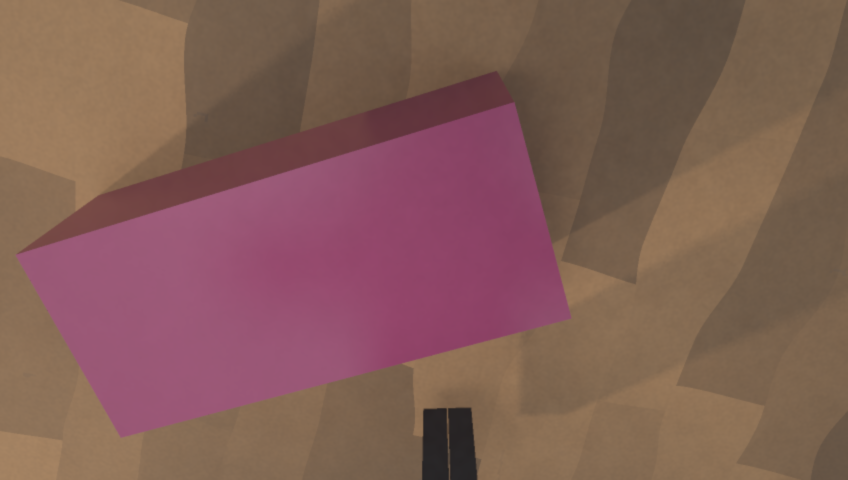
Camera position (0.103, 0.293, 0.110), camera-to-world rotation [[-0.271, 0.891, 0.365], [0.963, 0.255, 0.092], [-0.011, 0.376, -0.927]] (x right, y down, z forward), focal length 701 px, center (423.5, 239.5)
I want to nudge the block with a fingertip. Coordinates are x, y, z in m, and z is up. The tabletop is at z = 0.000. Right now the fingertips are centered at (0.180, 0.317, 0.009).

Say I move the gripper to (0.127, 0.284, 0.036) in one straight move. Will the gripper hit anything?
Yes

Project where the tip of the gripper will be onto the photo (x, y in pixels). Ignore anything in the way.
(300, 161)
